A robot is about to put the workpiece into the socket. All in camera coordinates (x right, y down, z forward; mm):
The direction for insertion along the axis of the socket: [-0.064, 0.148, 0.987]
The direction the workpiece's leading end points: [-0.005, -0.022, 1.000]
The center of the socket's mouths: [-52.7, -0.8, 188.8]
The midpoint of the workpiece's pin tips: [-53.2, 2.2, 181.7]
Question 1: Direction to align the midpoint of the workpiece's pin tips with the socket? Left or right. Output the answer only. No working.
Right
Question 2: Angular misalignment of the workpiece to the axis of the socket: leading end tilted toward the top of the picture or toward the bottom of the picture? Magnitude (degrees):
10° up
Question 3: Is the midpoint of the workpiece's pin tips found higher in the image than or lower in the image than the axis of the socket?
Lower
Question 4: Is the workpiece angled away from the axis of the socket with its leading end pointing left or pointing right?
Right
